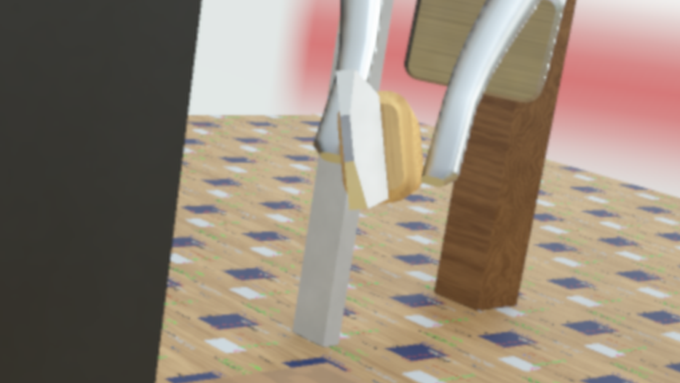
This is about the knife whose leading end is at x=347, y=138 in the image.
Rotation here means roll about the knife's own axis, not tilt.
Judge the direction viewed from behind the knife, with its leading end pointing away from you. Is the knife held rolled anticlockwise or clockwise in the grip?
clockwise
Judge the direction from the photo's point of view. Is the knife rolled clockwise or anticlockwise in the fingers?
anticlockwise
